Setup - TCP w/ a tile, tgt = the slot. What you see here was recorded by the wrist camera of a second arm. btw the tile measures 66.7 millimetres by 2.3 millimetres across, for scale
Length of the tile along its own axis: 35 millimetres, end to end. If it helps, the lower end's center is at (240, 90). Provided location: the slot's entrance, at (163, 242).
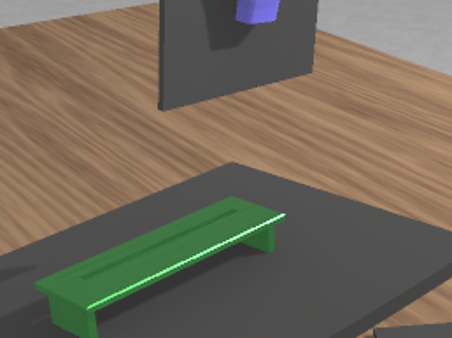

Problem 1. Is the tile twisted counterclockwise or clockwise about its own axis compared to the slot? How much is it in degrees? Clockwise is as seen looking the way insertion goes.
0 degrees
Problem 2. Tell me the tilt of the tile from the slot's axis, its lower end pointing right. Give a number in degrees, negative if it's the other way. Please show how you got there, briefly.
Lower end at (240, 90)
20 mm back along its center line: (243, 26)
If it were straight, that would be at (237, 26)
The difference has a component of 6.2 px right
At about 3.28 px/mm, that's 6.2 / 3.28 = 1.9 mm
Its top leans asin(1.9 / 20) = 5° that way, so its lower end points left
Answer: -5
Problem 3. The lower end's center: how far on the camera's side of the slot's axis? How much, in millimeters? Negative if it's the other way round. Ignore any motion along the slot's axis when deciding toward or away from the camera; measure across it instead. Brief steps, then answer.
Lower end at (240, 90), slot at (163, 242)
Gap along the axis ≈ 46.7 mm
Pushed straight in, it lands at (246, 225)
Its miss has a component of 11.1 px away from the camera
Scale that way ≈ 1.27 px/mm
Offset = 11.1 / 1.27 = 8.7 mm
Answer: -8.7
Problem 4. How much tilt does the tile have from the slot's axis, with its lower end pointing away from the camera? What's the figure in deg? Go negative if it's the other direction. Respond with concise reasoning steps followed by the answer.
Lower end at (240, 90)
20 mm back along its center line: (243, 26)
If it were straight, that would be at (237, 26)
The difference has a component of 0.2 px towards the camera
At about 0.84 px/mm, that's 0.2 / 0.84 = 0.2 mm
Its top leans asin(0.2 / 20) = 1° that way, so its lower end points away from the camera
Answer: 1
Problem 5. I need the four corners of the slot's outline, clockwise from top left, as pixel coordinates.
(79, 277), (232, 208), (238, 210), (85, 280)
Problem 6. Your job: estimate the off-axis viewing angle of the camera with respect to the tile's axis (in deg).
72
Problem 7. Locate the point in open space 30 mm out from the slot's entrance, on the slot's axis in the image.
(155, 155)
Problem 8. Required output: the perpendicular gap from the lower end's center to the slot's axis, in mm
29.0
